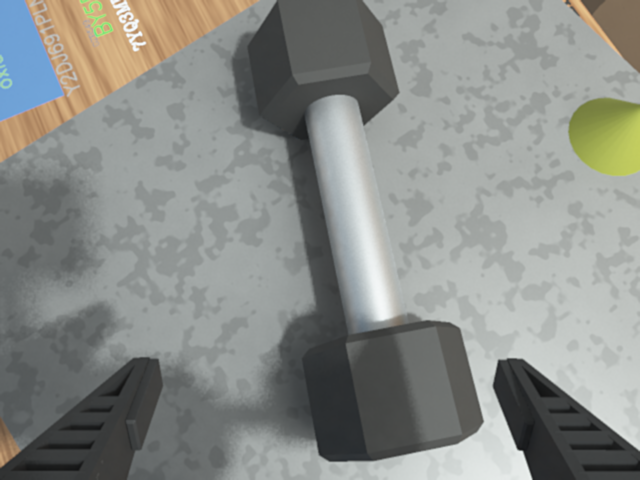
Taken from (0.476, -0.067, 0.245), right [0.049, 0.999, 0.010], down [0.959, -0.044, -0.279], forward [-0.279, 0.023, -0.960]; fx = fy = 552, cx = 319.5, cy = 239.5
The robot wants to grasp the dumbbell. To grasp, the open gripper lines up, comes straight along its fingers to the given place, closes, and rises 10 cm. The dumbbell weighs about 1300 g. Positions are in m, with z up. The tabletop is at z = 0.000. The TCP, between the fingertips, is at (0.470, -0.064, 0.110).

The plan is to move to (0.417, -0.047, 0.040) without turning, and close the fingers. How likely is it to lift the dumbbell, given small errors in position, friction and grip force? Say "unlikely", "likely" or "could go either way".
unlikely
